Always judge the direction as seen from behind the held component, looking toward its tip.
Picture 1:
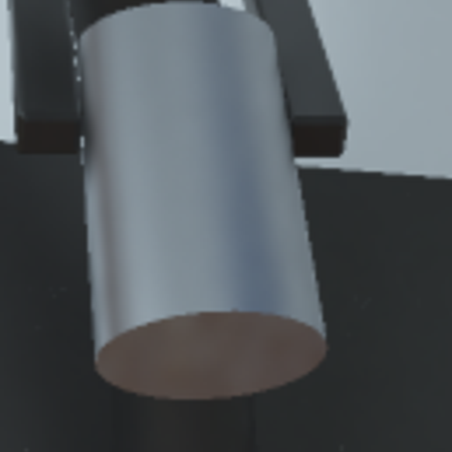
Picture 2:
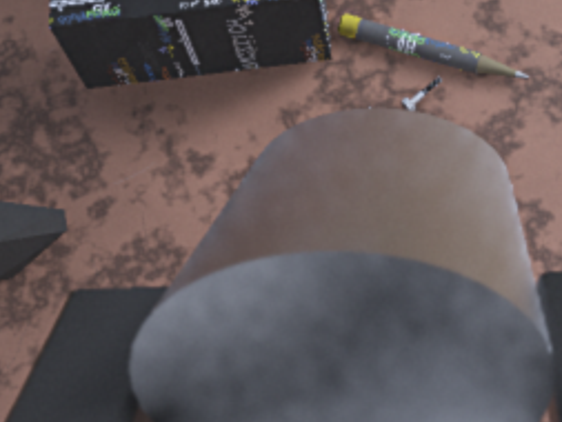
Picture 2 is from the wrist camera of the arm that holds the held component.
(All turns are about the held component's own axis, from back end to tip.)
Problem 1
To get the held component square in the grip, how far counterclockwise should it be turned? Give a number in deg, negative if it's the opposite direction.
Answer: 4.2
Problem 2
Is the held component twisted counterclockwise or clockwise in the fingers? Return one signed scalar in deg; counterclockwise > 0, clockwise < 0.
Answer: -4.2
